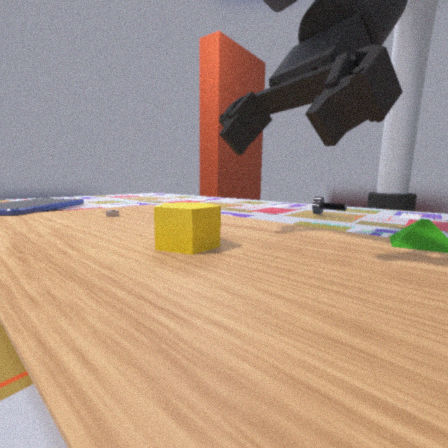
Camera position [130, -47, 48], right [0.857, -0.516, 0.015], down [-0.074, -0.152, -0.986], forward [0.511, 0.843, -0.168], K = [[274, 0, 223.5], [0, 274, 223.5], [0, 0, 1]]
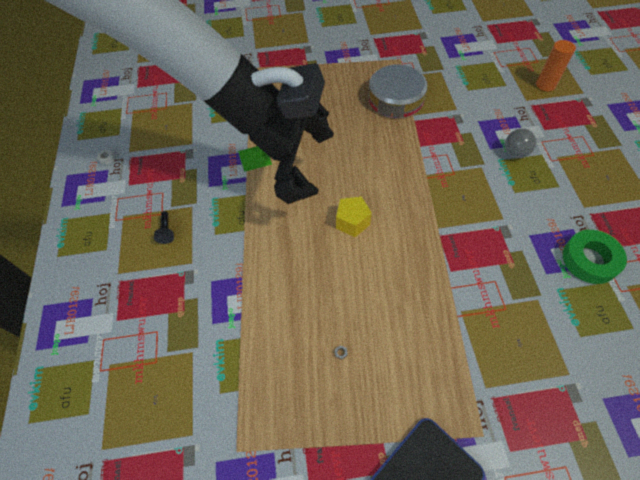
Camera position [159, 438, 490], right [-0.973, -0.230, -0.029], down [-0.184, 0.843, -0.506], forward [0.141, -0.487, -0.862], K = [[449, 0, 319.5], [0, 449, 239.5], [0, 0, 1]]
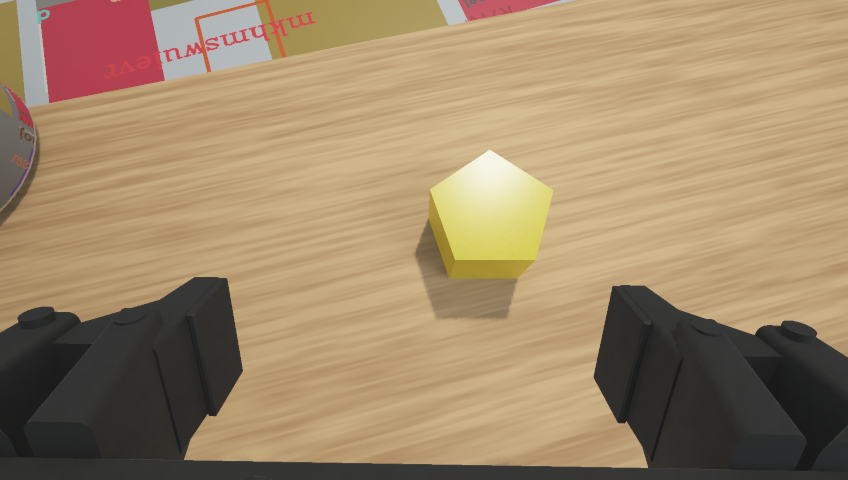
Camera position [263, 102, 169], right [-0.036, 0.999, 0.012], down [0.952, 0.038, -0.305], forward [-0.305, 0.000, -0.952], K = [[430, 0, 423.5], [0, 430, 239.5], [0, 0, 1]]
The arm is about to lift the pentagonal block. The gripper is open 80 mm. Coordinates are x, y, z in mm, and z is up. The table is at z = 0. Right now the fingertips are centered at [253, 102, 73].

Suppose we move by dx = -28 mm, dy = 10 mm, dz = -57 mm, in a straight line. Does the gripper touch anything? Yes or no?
No

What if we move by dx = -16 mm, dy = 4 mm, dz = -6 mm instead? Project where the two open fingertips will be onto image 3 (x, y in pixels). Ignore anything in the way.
[271, 262] and [601, 268]

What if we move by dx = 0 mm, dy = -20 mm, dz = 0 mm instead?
[144, 322] and [510, 329]

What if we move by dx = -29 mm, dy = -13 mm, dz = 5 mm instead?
[190, 192] and [540, 199]

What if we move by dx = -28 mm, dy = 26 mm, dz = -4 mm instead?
[365, 217] and [690, 224]

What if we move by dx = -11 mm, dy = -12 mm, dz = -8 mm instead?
[208, 282] and [535, 288]

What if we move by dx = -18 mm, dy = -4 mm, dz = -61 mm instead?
[301, 294] and [519, 298]

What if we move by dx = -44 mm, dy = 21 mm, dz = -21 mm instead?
[361, 187] and [629, 192]
